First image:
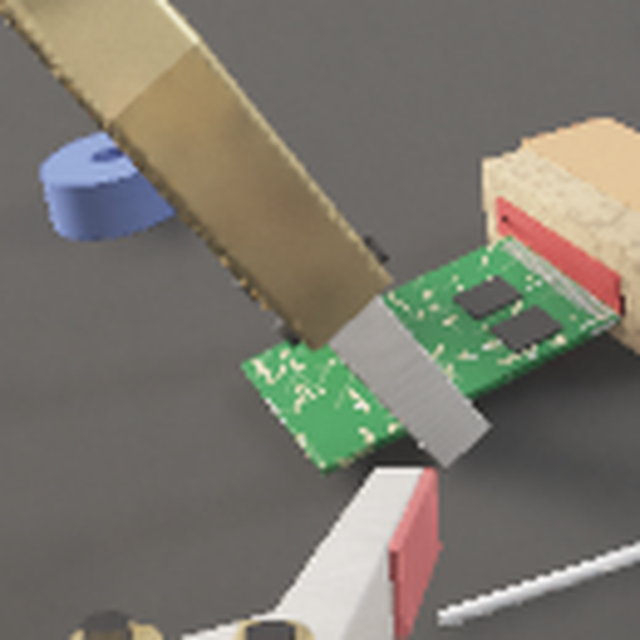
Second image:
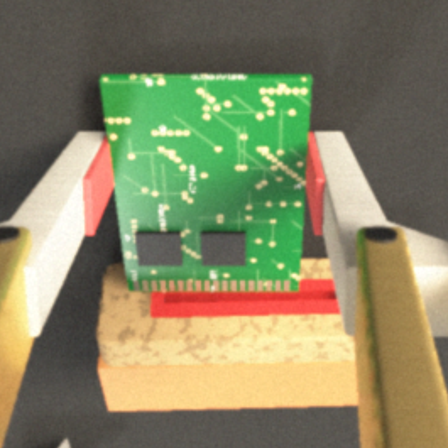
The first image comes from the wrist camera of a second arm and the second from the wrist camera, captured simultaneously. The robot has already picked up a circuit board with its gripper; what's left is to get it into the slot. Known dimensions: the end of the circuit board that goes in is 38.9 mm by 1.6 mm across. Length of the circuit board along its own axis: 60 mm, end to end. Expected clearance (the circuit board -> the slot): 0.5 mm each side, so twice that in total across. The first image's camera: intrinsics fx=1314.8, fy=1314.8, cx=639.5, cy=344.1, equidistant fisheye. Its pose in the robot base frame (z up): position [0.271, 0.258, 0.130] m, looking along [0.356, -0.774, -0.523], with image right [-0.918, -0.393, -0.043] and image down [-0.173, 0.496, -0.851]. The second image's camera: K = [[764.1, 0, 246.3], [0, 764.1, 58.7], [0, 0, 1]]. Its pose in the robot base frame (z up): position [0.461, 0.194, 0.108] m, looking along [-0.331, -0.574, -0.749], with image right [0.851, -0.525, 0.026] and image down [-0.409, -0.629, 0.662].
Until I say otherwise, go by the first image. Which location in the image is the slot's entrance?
x=553, y=253

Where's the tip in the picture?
x=563, y=275

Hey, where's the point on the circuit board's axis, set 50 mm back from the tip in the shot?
x=330, y=391

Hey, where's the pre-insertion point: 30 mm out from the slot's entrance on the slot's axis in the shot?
x=416, y=302

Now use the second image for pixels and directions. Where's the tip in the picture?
x=213, y=289

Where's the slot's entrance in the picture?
x=250, y=296

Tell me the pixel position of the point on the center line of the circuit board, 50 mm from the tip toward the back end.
x=207, y=119

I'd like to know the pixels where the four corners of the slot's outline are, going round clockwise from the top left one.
x=164, y=293, x=335, y=289, x=337, y=299, x=164, y=303

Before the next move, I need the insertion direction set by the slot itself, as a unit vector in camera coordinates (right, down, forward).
[0.00, 0.75, 0.66]

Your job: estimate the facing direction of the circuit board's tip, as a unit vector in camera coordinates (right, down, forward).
[0.00, 0.82, 0.57]

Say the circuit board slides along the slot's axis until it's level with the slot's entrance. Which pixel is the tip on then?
x=214, y=296

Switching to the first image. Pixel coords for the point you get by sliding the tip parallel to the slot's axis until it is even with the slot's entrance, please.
x=576, y=271

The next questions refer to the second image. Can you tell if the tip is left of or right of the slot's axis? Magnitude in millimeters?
left, 8.4 mm

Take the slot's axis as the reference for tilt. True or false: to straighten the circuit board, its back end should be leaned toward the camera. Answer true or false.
true

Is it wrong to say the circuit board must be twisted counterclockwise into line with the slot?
No

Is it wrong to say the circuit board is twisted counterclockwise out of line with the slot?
Yes

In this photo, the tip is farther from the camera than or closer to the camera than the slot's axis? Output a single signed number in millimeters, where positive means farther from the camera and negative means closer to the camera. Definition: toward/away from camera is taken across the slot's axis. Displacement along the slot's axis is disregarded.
0.3

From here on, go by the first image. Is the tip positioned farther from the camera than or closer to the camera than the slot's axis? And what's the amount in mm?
closer, 7.0 mm
